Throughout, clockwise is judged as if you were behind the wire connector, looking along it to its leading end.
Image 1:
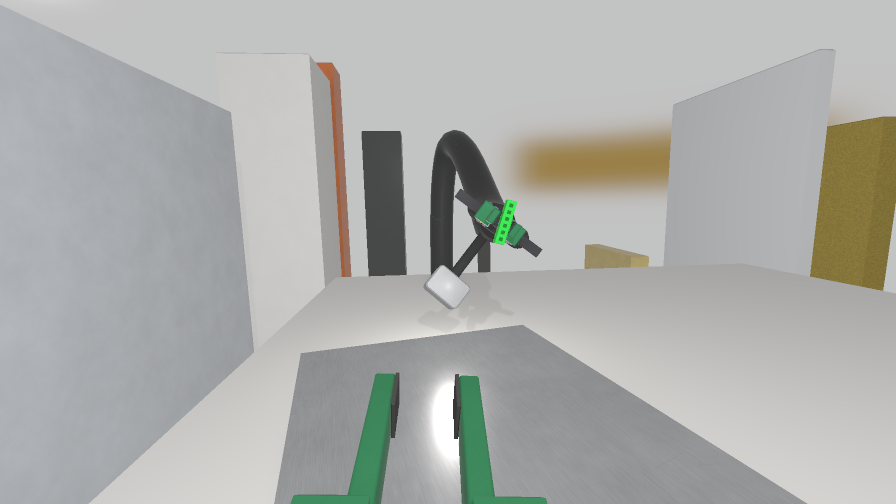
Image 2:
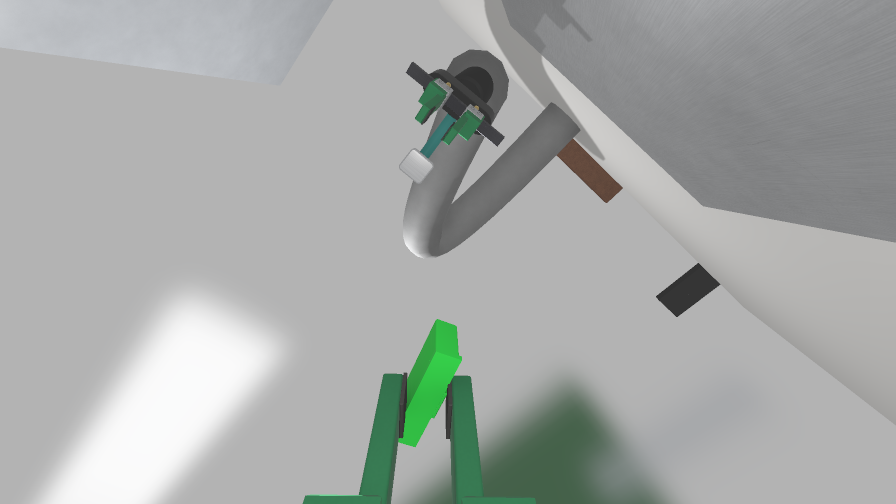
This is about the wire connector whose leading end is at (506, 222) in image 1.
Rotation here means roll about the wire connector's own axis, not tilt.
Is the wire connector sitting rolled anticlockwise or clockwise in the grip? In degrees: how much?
clockwise, 20 degrees

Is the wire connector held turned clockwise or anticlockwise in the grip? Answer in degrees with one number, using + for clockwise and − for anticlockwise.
+20
